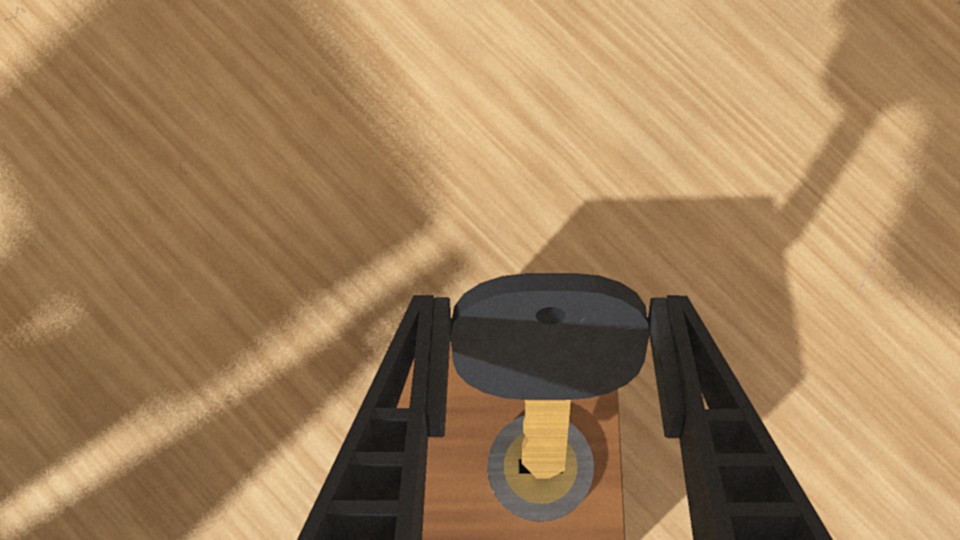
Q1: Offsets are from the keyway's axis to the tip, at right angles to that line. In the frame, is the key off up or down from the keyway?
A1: down
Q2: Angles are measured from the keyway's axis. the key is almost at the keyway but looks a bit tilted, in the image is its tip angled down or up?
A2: its tip is angled down.
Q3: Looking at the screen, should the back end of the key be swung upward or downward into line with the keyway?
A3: downward
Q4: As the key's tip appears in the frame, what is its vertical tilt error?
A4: Tip tilted down
